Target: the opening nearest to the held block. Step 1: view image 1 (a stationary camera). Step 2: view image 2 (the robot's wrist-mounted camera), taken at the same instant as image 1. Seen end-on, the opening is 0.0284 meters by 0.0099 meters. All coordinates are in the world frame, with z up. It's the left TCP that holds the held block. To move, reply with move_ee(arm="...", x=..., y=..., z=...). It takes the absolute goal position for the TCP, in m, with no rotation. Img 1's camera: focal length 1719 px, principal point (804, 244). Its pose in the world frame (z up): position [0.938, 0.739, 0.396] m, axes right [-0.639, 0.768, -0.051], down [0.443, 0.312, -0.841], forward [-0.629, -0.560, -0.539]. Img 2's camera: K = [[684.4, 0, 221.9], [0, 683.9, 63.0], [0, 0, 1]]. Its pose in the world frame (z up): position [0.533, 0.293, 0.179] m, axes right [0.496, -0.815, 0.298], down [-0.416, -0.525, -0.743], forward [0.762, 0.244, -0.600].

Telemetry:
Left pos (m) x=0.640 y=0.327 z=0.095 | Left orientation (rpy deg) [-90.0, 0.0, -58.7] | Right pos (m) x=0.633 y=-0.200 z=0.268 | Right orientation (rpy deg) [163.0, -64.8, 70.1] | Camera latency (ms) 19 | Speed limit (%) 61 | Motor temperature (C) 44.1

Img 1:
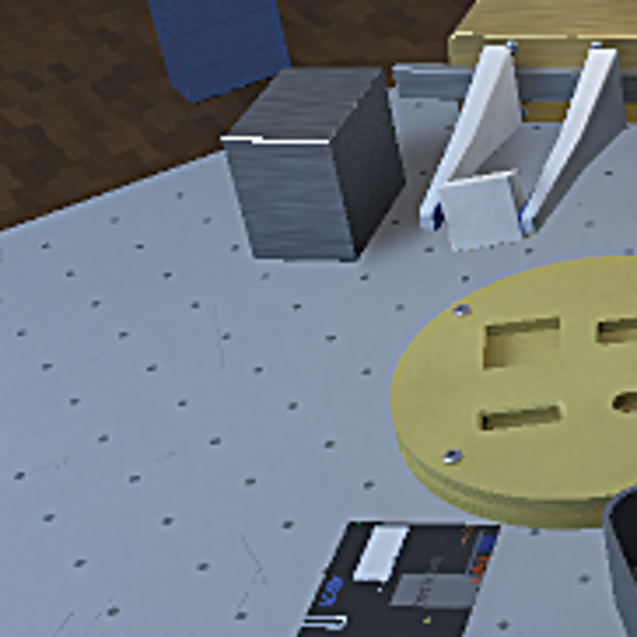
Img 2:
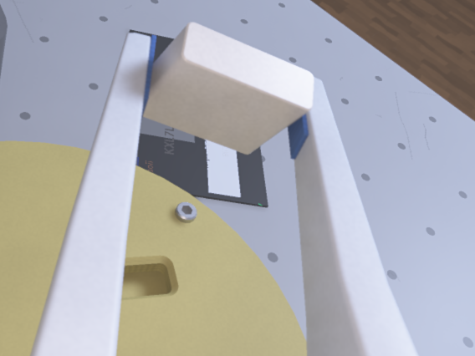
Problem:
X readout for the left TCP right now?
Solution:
0.640
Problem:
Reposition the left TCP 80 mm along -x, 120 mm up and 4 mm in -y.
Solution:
move_ee(arm="left", x=0.560, y=0.323, z=0.215)
